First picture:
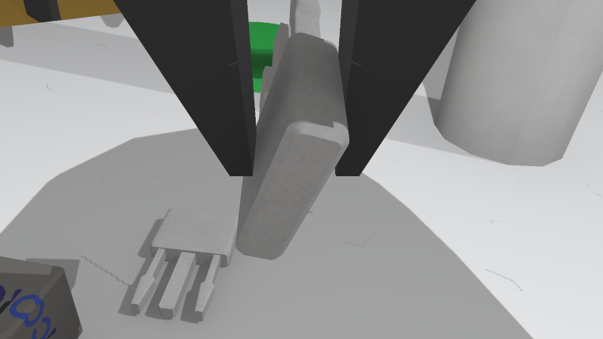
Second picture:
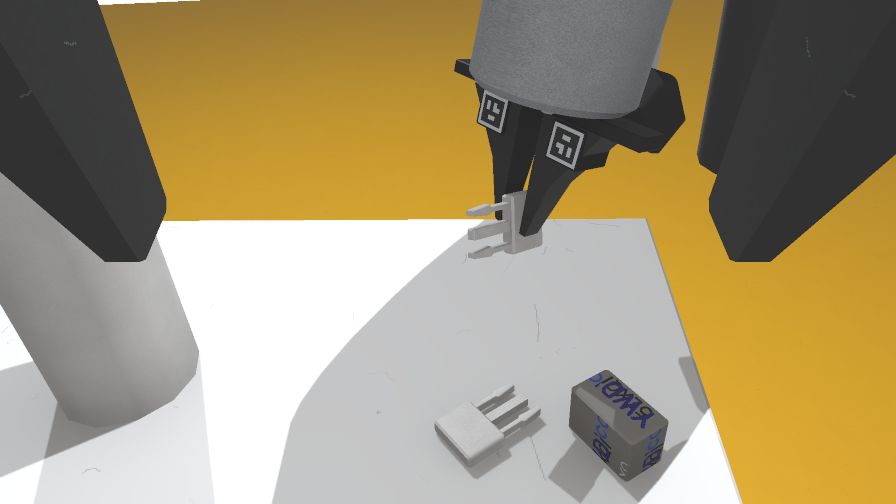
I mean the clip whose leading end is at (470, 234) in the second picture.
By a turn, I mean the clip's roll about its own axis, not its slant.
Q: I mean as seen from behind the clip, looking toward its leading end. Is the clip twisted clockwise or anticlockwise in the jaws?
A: clockwise
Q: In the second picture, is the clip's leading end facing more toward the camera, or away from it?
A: toward
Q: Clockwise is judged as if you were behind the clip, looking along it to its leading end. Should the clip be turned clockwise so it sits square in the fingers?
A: no
